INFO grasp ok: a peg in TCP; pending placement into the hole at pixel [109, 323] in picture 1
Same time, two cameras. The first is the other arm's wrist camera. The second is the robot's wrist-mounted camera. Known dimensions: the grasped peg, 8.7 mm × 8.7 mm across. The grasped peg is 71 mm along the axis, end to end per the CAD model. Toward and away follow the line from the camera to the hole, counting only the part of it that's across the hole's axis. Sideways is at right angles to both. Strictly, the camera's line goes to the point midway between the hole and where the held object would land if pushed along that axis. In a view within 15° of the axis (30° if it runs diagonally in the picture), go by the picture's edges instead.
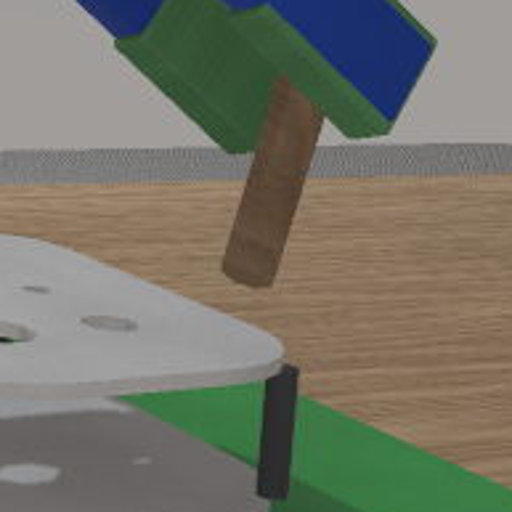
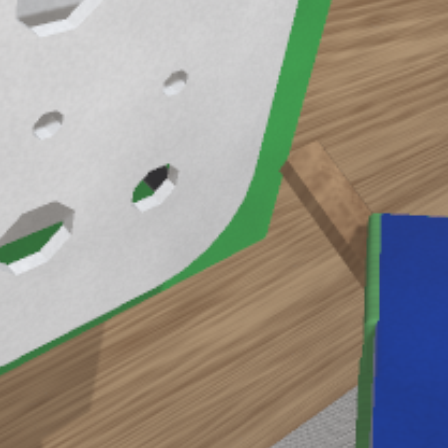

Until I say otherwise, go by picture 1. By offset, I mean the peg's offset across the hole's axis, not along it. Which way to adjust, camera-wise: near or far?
Near.
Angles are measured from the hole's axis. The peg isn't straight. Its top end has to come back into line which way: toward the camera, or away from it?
away
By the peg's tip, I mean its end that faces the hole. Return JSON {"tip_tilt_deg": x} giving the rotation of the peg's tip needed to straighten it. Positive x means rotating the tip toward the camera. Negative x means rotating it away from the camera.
{"tip_tilt_deg": 14}
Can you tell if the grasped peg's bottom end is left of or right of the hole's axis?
Right
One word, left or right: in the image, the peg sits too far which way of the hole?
right
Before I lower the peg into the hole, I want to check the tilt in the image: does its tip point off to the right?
No
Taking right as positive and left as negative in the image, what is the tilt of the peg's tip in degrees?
-10°
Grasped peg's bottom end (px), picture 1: (247, 274)
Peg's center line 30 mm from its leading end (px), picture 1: (296, 112)
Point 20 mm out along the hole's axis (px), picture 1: (119, 200)
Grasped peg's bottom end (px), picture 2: (300, 157)
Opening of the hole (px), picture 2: (155, 188)
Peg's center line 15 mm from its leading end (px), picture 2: (349, 224)
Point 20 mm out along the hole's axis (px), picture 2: (232, 265)
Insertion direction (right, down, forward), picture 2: [-0.71, -0.51, 0.49]
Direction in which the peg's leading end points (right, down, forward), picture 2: [-0.60, -0.73, 0.33]
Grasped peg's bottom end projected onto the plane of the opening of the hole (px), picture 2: (276, 136)
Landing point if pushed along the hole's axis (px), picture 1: (243, 313)
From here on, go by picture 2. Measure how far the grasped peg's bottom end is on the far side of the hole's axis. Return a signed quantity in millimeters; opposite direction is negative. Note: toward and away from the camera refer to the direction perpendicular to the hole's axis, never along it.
+17.7
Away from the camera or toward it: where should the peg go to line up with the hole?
Toward it
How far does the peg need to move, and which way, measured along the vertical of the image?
20.4 mm toward the bottom
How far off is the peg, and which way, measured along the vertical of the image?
20.4 mm toward the top
